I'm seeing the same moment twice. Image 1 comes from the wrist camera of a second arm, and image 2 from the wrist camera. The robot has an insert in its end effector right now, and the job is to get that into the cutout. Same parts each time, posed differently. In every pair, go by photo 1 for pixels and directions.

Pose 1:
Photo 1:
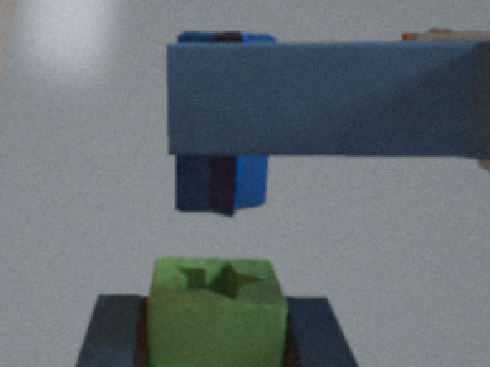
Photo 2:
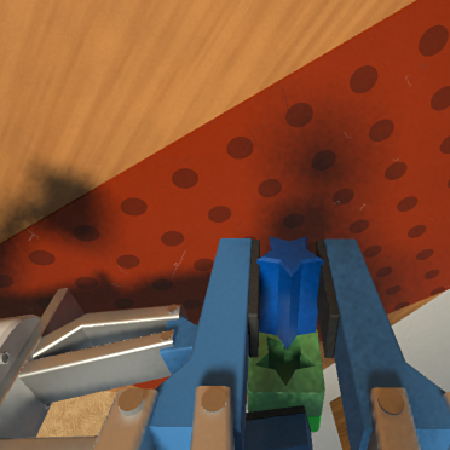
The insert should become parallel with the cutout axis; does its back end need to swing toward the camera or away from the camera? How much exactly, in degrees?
0°
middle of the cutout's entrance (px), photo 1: (215, 278)

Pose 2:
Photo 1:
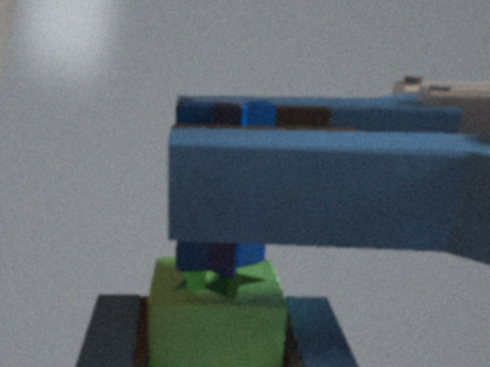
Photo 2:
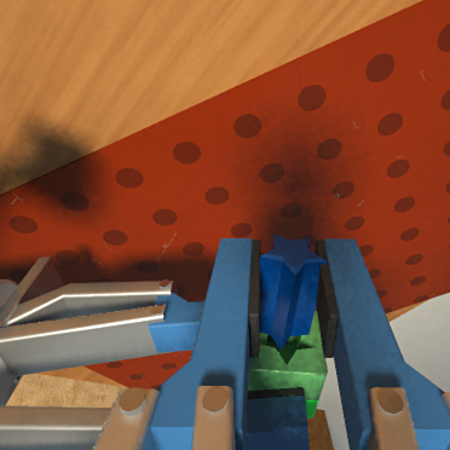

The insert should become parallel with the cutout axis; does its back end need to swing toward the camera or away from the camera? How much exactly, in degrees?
0°
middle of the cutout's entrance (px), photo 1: (215, 278)

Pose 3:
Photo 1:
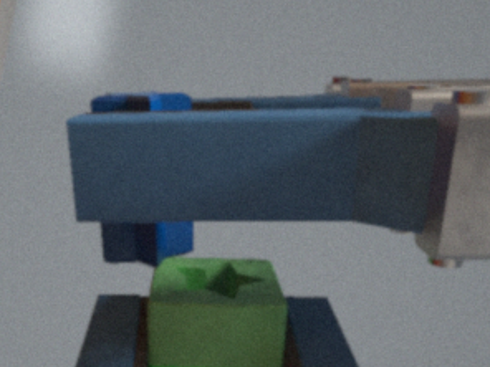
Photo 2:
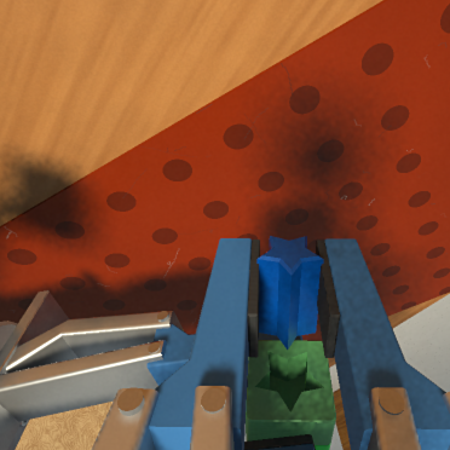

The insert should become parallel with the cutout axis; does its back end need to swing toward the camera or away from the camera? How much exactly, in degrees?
0°
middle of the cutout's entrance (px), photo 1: (215, 278)

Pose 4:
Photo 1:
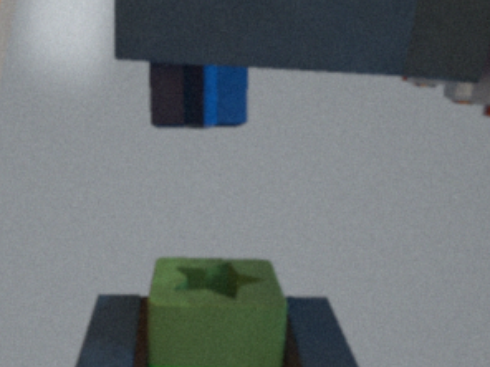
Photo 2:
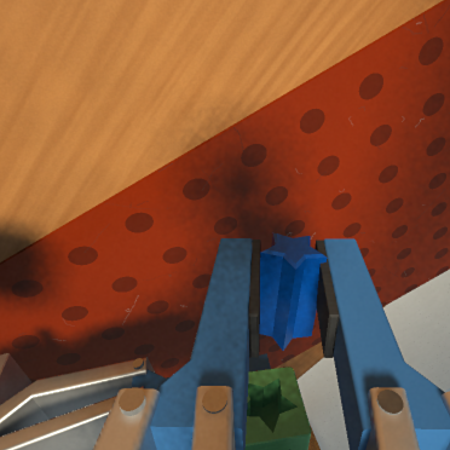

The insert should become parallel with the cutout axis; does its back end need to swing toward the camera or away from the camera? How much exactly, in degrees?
3° toward
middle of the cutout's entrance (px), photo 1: (215, 278)
